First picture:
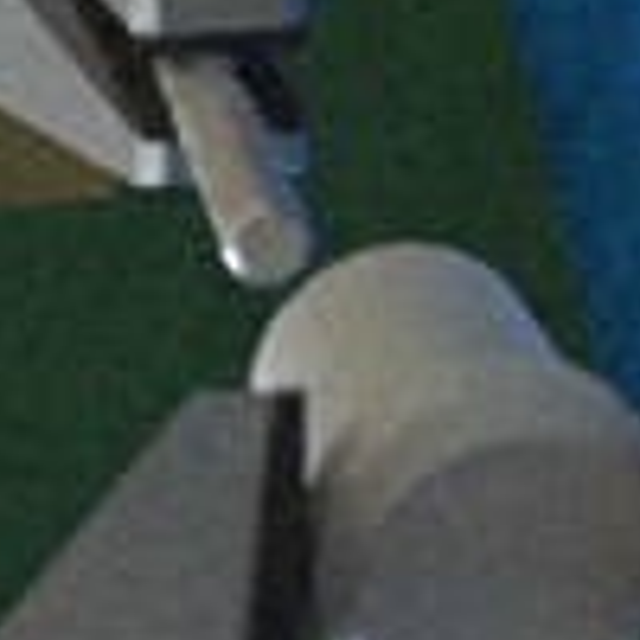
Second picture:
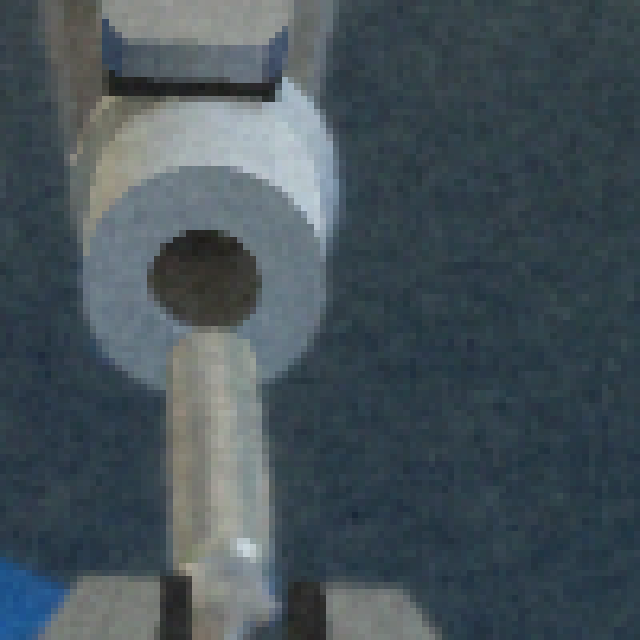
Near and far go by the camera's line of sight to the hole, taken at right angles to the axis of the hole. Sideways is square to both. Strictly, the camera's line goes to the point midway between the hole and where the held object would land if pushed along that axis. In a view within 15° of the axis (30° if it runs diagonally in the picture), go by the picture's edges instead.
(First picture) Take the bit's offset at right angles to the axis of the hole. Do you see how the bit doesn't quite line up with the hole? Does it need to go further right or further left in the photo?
It needs to go further right.
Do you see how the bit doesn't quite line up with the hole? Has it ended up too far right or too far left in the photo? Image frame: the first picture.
It's ended up too far left.
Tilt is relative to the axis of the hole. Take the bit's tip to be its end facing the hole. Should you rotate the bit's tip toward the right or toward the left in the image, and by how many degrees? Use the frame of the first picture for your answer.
Toward the right, 2°
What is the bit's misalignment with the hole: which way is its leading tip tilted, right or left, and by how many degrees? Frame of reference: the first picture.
Left, 2 degrees
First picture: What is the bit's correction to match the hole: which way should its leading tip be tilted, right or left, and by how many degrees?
Right, 2 degrees
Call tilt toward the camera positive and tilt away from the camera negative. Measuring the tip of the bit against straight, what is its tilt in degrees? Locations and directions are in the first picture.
+3°
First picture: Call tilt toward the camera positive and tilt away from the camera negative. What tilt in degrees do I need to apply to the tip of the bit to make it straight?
-3°
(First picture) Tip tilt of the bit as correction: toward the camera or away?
As correction, the tip should be tilted 3° away from the camera.
